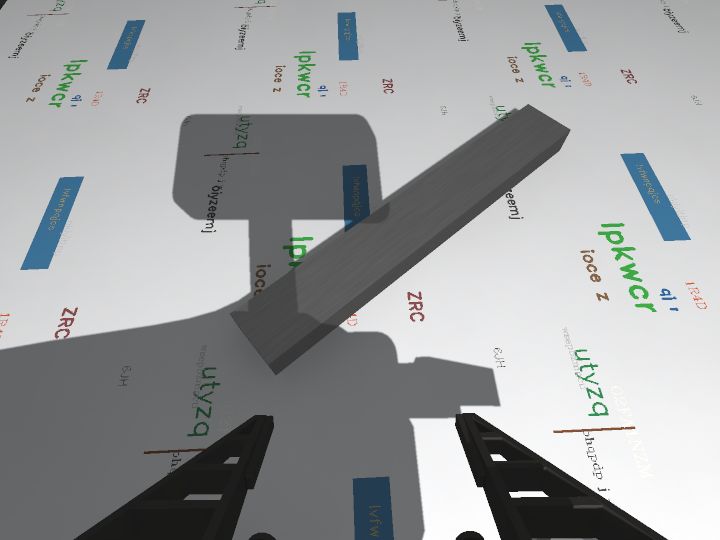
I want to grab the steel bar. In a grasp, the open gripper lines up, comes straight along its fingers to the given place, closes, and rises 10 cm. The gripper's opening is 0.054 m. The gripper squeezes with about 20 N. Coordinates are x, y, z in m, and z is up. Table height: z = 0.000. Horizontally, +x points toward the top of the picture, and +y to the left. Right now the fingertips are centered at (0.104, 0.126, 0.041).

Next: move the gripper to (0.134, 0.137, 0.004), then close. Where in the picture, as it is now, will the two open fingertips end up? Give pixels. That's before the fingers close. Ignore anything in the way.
(272, 360) and (402, 359)

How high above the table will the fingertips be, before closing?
0.004 m

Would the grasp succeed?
No
